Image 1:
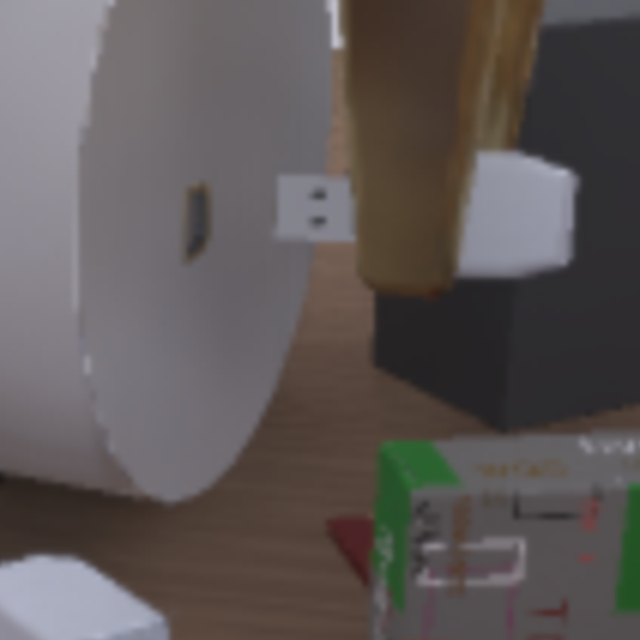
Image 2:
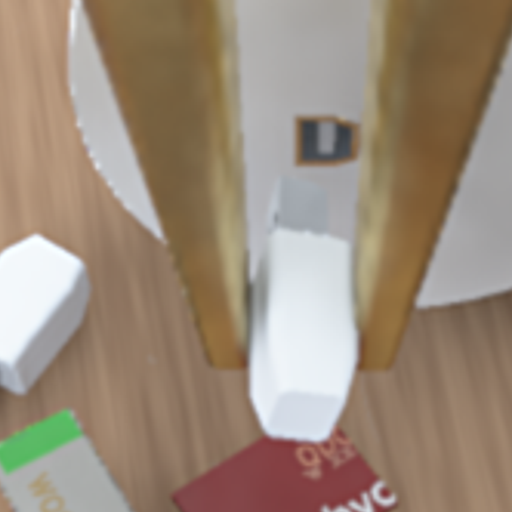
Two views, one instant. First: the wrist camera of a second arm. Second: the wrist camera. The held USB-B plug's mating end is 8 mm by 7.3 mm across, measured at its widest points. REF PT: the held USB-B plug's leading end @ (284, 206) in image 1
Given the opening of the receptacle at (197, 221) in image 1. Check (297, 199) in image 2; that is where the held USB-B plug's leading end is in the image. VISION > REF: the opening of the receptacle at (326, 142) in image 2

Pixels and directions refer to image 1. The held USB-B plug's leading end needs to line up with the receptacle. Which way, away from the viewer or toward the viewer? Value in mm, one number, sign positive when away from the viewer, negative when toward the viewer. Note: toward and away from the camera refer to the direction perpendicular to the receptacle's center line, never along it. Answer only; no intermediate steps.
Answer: 5
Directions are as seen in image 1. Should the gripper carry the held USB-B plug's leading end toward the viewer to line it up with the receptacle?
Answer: No
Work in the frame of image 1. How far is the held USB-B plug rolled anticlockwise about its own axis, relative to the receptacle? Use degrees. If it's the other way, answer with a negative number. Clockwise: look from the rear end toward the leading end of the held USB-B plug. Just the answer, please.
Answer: -13.7
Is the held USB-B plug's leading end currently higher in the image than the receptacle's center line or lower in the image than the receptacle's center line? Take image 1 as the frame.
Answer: Higher
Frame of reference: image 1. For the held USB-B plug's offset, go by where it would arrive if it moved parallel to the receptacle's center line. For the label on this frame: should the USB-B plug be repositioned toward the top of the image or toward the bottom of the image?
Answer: Bottom
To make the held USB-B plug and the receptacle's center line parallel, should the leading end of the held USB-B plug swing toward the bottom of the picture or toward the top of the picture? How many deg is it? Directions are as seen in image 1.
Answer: Up, 3.5°
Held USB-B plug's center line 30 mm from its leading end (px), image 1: (518, 217)
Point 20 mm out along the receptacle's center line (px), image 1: (338, 237)
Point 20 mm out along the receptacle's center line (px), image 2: (326, 256)
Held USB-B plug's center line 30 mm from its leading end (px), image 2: (302, 378)
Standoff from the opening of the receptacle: 14 mm
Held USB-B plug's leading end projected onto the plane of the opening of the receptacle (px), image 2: (297, 118)
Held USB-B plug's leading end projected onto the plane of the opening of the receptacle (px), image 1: (185, 195)
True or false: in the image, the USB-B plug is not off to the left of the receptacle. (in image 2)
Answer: False
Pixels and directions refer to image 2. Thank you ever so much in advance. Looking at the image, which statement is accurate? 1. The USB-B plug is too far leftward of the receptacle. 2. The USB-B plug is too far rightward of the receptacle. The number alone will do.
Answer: 1
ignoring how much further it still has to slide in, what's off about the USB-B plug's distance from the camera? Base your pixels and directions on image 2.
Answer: it's too close
